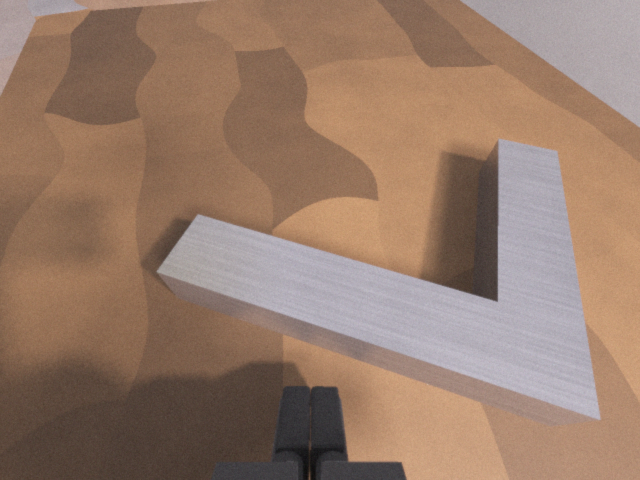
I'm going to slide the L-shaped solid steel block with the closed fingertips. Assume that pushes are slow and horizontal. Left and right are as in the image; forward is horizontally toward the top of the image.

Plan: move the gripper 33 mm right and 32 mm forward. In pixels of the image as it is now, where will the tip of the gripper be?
[398, 316]

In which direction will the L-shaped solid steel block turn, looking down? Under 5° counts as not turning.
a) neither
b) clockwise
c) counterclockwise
a

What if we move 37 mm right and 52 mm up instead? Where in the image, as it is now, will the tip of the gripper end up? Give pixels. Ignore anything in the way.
[499, 377]
